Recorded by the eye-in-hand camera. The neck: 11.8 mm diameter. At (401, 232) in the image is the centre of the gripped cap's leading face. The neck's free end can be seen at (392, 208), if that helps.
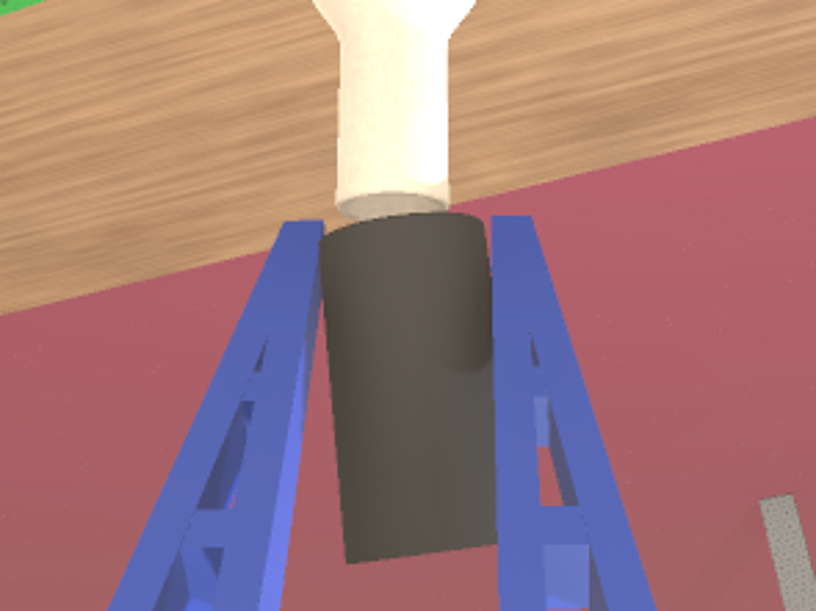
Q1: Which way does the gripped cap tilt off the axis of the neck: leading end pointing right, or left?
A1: left

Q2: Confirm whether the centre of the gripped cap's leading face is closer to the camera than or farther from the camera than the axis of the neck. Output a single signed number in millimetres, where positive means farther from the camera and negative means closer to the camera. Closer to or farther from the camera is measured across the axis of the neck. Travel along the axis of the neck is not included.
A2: 1.5

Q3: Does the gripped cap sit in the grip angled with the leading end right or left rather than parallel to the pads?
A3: left

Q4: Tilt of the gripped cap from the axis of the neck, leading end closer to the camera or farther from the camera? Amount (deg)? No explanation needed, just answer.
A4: closer, 3.5°

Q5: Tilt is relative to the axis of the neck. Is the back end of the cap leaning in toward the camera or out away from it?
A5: away
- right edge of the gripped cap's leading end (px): (483, 223)
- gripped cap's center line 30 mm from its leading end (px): (437, 552)
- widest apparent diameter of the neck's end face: 112 px
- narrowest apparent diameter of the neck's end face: 33 px
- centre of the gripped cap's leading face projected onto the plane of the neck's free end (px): (401, 213)
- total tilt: 7.6°
